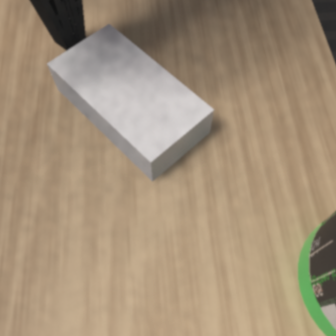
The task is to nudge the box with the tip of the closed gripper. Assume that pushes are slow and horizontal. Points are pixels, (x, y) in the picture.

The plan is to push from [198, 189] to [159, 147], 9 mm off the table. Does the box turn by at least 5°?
No.
